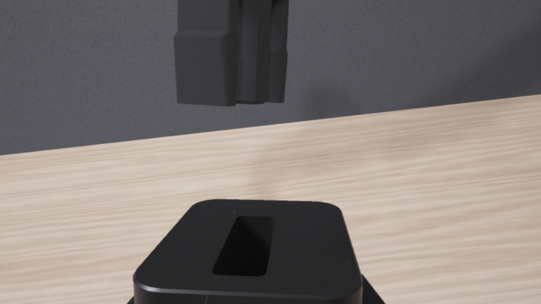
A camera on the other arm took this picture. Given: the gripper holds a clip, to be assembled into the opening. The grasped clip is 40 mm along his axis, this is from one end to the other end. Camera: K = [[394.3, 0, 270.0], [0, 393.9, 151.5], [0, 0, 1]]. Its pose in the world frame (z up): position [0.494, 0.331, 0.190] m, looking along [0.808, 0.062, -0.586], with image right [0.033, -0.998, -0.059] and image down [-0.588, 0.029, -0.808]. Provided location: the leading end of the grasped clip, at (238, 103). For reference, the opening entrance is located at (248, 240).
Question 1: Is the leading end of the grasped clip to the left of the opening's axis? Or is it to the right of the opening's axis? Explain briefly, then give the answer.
Leading end at (238, 103), opening at (248, 240)
Gap along the axis ≈ 24.1 mm
Pushed straight in, it lands at (240, 249)
Its miss has a component of 8.9 px left
Scale that way ≈ 5.92 px/mm
Offset = 8.9 / 5.92 = 1.5 mm
So: left

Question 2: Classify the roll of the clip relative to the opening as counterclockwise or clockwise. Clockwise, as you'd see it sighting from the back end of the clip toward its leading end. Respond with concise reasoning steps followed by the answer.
Across its leading end, its midline runs from (216, 101) to (261, 104)
Matched to the opening, that would run from (213, 101) to (263, 104)
So it's rolled about 16° clockwise
So: clockwise

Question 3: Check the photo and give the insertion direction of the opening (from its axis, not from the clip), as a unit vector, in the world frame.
[-0.43, 0.04, -0.90]

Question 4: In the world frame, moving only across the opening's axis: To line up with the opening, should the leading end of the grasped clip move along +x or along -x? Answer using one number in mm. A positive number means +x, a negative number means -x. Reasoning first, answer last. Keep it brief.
Move right ≈ 1.5 mm, along [0.09, -0.99, -0.09]
Move to the far side ≈ 3.7 mm, along [0.90, 0.12, -0.43]
x: 1.5 × 0.09 + 3.7 × 0.9 = 3.5 mm
So: 3.5

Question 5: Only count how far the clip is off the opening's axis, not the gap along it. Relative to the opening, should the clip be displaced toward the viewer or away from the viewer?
Away from the viewer

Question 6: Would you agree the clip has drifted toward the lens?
Yes

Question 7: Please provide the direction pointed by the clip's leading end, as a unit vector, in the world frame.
[-0.45, 0.08, -0.89]

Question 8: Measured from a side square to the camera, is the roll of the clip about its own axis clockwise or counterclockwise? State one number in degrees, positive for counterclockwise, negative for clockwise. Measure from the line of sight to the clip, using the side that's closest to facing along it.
-25
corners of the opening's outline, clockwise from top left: (237, 215), (276, 216), (265, 276), (209, 274)
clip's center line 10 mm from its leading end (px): (240, 35)
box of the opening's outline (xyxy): [209, 215, 276, 276]
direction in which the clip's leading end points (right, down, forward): [-0.04, 0.99, 0.16]
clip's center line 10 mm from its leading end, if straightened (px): (237, 35)
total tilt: 3 degrees
